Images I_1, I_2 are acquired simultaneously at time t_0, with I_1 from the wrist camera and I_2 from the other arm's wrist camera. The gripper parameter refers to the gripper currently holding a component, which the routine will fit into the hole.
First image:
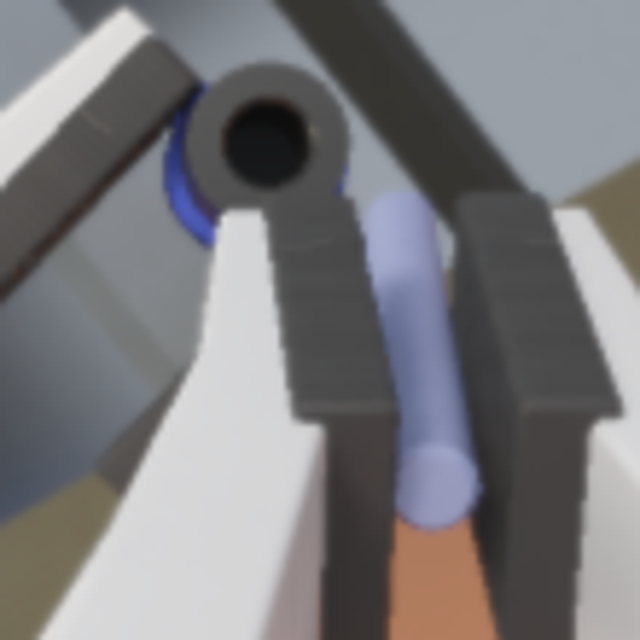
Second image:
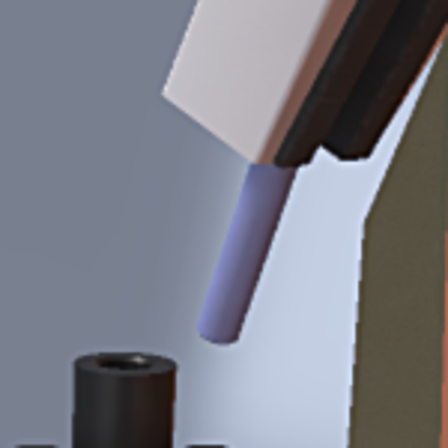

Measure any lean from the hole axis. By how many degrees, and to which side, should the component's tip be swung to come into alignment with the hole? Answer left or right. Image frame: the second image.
13 degrees, right
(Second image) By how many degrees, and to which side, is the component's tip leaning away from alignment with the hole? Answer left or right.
13 degrees, left
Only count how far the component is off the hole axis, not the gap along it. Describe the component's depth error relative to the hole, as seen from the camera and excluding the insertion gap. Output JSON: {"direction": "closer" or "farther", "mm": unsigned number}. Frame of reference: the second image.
{"direction": "farther", "mm": 4.1}
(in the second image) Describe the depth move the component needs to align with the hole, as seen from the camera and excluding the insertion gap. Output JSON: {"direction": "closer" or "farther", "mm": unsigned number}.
{"direction": "closer", "mm": 4.1}
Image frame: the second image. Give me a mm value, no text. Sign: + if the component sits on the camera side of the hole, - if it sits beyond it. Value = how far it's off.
-4.1
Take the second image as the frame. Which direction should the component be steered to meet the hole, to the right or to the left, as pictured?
It should be steered to the left.
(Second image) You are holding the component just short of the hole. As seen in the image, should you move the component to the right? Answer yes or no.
No
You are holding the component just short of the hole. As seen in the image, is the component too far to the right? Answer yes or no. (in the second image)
Yes
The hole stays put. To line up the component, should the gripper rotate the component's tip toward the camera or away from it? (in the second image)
Rotate the tip 16° toward the camera.
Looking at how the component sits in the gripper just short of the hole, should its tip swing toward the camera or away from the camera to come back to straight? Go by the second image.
Its tip should swing 16° toward the camera.
